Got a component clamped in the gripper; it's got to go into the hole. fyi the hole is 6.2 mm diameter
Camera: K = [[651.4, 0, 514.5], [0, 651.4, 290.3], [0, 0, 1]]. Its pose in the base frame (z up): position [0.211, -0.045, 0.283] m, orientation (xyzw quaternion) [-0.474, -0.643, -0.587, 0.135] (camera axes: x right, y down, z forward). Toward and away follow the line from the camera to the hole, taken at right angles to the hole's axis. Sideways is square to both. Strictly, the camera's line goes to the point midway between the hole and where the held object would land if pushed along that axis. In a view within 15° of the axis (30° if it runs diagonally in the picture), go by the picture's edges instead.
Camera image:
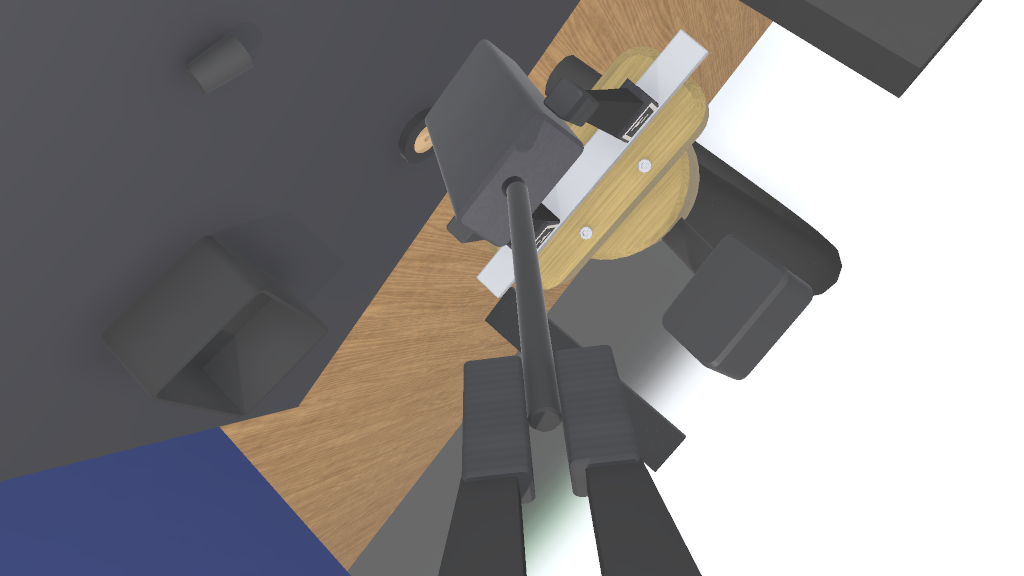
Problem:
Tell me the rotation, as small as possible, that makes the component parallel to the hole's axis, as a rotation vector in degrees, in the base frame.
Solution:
[-8, -4, -4]
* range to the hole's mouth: 16.2 cm
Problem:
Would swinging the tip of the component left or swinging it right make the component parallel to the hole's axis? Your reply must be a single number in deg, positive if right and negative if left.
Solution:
-9
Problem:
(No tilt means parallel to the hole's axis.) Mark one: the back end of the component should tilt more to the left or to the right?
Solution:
right
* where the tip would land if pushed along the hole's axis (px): (506, 169)
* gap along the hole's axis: 0.0120 m
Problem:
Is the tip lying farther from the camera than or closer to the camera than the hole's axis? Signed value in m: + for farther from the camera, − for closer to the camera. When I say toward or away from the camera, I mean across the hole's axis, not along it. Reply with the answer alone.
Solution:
-0.0054
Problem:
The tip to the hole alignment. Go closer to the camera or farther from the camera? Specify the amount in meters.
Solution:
farther, 0.0054 m
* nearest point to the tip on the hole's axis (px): (525, 209)
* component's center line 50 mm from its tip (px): (533, 327)
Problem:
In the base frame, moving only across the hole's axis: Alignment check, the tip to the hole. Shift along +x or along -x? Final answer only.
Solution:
+x
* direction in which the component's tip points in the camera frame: [-0.05, -0.57, 0.82]
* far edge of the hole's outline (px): (518, 197)
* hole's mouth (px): (513, 187)
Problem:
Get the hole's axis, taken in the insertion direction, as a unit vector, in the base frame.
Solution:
[0.00, 0.69, -0.73]
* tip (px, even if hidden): (517, 190)
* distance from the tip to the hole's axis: 0.0055 m
